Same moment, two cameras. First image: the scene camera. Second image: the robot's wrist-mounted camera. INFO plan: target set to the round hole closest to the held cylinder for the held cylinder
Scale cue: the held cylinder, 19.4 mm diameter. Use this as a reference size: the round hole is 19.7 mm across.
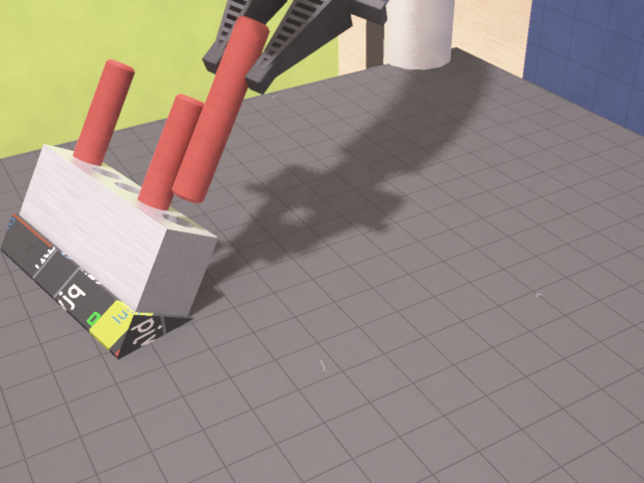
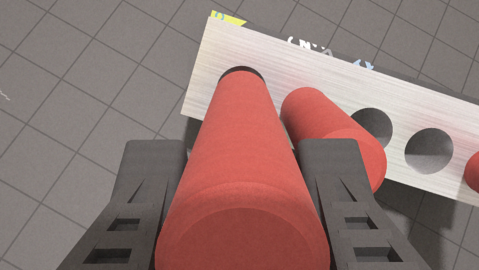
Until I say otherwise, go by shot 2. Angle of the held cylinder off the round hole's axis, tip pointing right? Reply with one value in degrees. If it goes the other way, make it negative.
0
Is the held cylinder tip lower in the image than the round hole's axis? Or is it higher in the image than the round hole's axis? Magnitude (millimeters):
0.0 mm
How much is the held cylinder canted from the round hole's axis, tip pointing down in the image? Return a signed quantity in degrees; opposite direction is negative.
0
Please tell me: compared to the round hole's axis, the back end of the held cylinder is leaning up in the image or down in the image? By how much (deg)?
0°
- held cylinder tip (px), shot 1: [186, 198]
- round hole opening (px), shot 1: [177, 220]
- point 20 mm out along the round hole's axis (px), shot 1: [190, 189]
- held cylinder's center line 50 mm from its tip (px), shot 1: [217, 117]
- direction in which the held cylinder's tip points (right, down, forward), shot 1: [-0.38, 0.91, 0.16]
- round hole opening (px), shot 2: [241, 91]
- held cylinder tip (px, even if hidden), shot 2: [241, 97]
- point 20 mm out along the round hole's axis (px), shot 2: [241, 100]
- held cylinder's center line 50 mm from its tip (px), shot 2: [241, 134]
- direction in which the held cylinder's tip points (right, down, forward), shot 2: [0.00, -0.26, 0.97]
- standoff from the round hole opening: 14.3 mm
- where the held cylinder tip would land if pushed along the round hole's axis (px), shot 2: [241, 91]
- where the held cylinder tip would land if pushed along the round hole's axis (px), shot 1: [177, 220]
